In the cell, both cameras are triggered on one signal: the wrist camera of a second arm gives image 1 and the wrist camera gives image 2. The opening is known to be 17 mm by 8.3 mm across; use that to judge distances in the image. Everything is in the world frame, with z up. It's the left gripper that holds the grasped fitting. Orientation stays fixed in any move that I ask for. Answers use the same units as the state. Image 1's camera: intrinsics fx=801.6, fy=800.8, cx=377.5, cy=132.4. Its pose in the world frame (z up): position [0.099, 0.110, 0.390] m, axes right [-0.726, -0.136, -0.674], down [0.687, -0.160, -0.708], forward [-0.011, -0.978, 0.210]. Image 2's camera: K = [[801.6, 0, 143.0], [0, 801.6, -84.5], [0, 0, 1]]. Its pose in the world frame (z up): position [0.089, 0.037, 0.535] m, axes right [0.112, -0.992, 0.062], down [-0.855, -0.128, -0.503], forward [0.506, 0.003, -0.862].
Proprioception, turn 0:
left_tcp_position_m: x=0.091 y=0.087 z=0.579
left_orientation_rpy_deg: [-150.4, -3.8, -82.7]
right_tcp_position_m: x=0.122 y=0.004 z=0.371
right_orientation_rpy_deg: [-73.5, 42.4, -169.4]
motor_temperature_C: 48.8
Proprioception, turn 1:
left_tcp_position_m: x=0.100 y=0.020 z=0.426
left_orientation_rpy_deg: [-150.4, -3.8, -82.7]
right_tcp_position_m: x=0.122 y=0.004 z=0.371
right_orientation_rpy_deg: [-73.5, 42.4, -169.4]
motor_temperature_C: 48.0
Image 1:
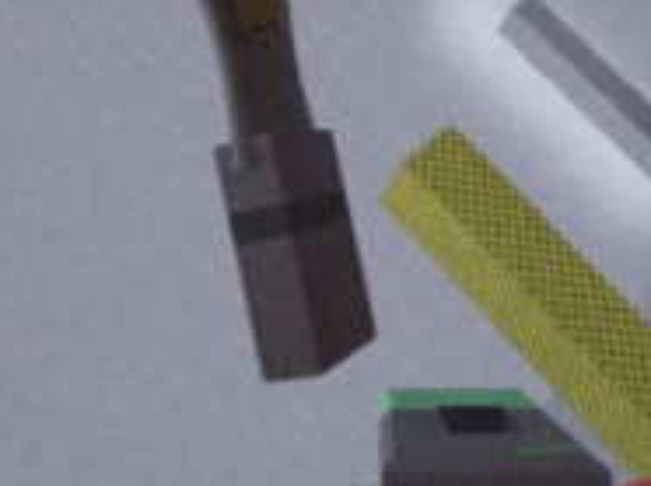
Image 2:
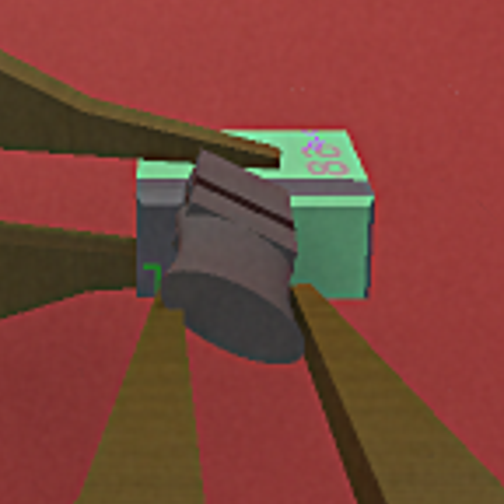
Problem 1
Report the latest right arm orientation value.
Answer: [-73.5, 42.4, -169.4]
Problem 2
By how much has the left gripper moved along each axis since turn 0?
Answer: x=0.009 y=-0.067 z=-0.153
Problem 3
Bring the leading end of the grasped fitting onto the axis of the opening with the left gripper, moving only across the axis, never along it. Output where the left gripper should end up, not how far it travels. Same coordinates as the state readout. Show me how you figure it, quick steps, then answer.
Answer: Now at x=0.100 y=0.020 z=0.426
Move by x=-0.013 y=-0.004 z=-0.012
x: 0.100 - 0.013 = 0.087
y: 0.020 - 0.004 = 0.016
z: 0.426 - 0.012 = 0.414
=> x=0.087 y=0.016 z=0.414
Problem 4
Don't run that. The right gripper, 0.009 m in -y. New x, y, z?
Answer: x=0.122 y=-0.005 z=0.371
